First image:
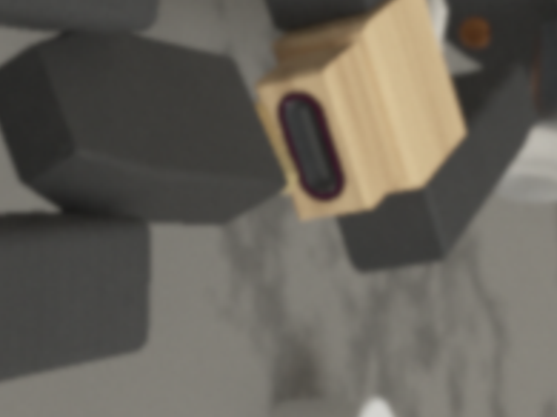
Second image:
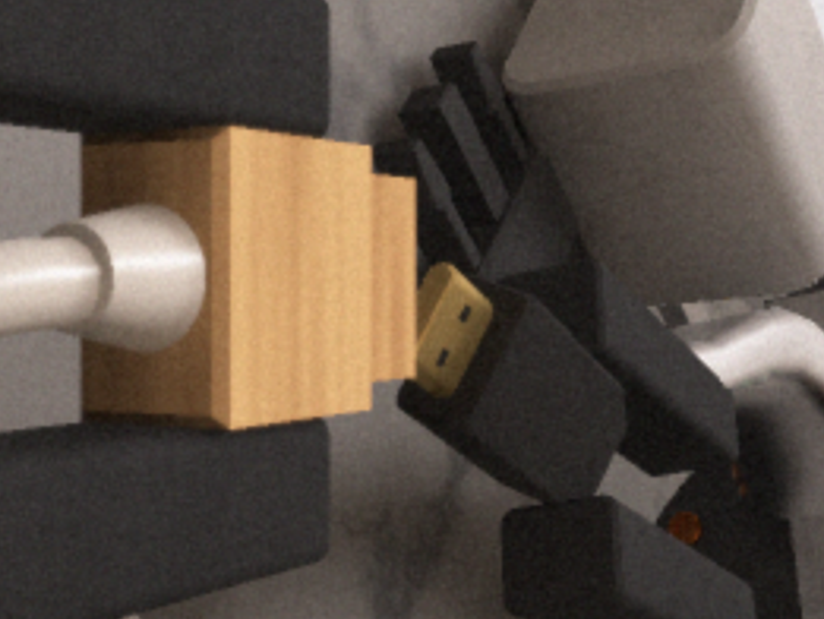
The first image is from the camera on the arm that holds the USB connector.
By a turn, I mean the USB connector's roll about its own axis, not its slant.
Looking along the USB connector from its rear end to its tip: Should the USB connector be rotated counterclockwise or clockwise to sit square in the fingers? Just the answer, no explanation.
Clockwise
